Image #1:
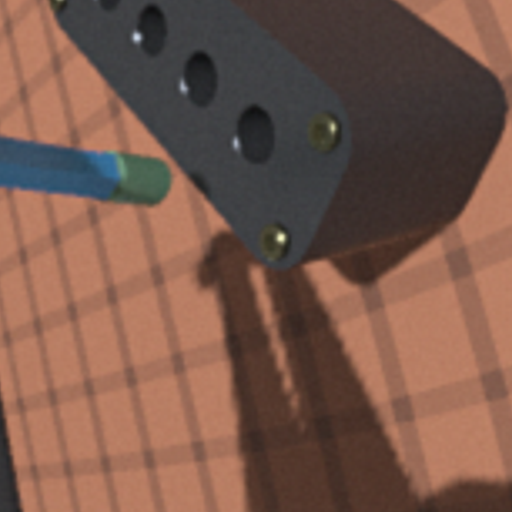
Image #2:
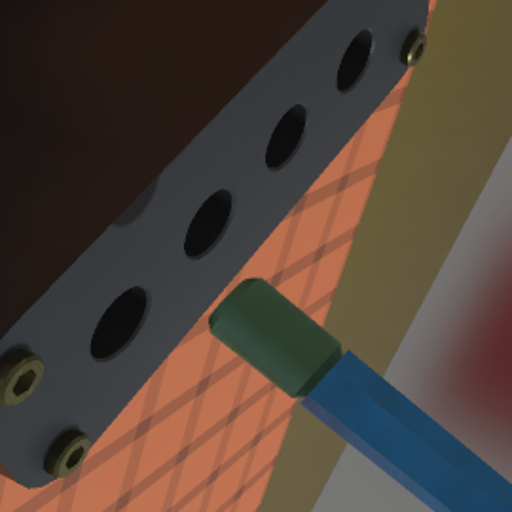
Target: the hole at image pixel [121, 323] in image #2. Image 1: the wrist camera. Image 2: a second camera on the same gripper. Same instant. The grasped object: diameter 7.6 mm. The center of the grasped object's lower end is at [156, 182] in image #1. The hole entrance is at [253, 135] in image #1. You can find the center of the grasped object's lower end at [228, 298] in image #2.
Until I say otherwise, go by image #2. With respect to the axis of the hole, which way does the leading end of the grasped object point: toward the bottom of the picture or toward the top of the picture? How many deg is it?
up, 11.4 deg
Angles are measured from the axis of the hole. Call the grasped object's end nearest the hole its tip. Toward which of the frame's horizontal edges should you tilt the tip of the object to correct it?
Toward the bottom edge
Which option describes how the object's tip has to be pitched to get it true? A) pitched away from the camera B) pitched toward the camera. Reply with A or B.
A
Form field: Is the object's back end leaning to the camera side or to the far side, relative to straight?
The back end leans 15.0° to the far side.
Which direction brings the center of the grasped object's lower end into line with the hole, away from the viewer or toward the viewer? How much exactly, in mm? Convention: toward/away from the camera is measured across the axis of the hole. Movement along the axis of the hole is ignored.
away, 8 mm
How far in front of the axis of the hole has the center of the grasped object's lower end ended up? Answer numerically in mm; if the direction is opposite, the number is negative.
+8
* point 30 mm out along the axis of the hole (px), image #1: [84, 154]
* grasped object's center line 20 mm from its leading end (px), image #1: [64, 170]
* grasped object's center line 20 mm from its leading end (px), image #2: [378, 421]
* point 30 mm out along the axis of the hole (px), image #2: [361, 449]
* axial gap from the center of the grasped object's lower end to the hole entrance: 12 mm
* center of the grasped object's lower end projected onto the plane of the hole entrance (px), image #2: [127, 246]
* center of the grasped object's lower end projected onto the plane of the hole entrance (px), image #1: [217, 174]
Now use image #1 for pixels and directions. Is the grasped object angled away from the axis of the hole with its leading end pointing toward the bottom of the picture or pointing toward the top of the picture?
down
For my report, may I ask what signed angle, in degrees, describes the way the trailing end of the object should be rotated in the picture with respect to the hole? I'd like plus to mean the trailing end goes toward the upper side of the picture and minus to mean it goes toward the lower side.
-9.6°
